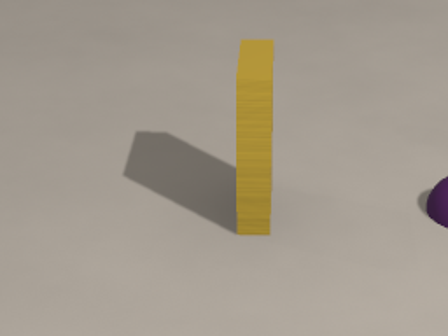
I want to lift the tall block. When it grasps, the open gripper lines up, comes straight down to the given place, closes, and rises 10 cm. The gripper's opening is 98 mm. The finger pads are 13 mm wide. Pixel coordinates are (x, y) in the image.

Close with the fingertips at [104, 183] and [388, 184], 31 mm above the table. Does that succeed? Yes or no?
No
